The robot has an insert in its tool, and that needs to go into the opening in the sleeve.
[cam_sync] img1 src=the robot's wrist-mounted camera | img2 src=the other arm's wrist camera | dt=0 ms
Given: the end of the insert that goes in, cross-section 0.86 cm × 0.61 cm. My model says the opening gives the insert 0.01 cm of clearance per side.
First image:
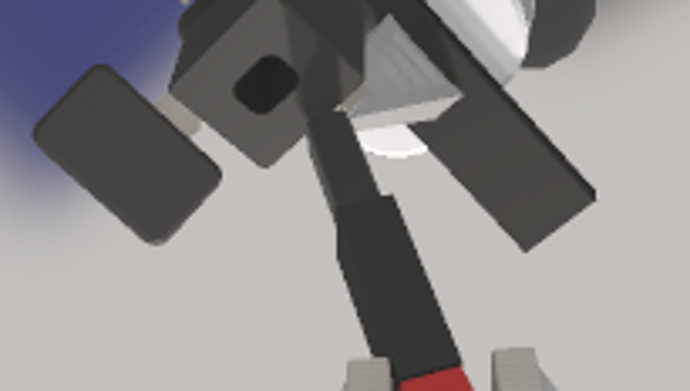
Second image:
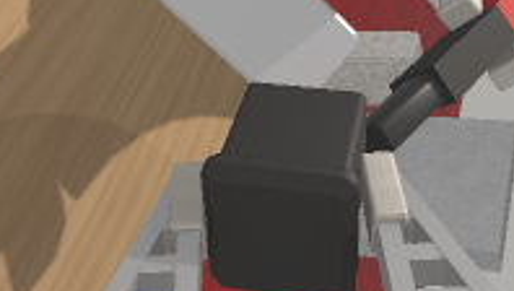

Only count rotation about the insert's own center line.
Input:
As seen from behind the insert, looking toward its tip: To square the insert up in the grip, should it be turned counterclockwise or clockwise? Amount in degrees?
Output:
counterclockwise, 4°

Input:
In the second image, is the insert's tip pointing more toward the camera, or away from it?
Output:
toward
